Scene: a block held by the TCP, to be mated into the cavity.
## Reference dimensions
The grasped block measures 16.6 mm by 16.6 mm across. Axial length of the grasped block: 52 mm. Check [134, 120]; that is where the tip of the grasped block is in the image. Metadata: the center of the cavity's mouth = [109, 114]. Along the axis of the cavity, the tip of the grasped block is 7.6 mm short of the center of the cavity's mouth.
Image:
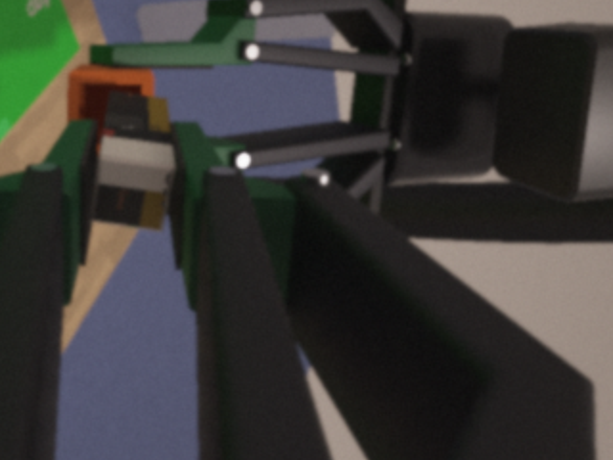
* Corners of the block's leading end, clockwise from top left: [113, 93], [163, 99], [155, 147], [106, 140]
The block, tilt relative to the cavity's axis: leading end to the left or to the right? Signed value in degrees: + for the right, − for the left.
1
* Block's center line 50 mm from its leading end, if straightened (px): [135, 154]
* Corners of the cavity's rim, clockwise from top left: [79, 82], [142, 84], [139, 146], [78, 144]
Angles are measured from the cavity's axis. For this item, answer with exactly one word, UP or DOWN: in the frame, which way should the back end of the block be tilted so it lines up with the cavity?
UP
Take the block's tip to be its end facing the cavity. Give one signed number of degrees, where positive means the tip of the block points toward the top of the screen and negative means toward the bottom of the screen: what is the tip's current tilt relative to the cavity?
10
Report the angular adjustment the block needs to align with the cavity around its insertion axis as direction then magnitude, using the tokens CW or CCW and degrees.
CCW 6
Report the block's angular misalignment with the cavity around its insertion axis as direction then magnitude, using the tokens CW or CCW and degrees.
CW 6
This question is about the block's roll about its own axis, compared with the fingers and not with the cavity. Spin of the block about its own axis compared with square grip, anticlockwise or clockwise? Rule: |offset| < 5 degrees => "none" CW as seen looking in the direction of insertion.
Clockwise
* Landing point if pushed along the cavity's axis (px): [134, 116]
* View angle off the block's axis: 18 degrees
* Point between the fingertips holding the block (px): [132, 161]
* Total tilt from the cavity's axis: 10 degrees
